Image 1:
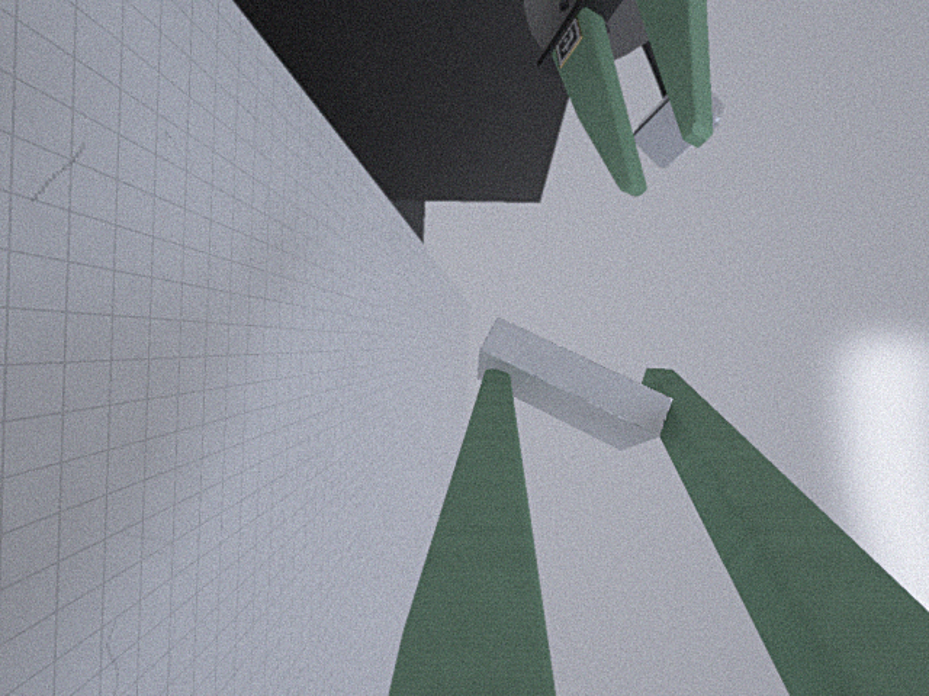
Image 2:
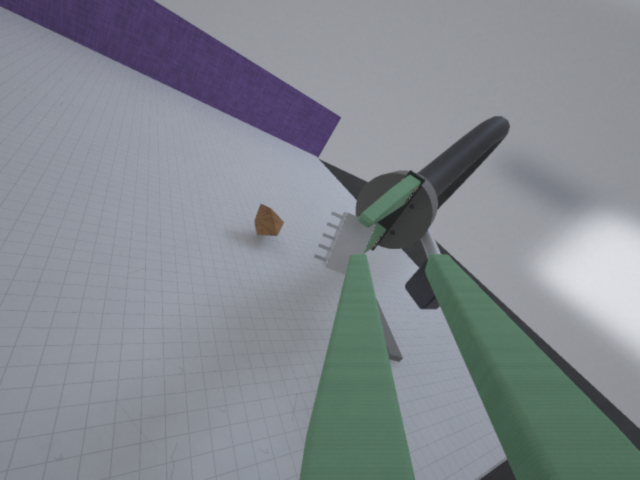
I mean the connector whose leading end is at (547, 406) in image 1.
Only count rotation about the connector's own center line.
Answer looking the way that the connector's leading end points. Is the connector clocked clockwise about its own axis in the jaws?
yes
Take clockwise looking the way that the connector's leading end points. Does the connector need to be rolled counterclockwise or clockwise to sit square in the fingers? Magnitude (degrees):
counterclockwise, 28 degrees
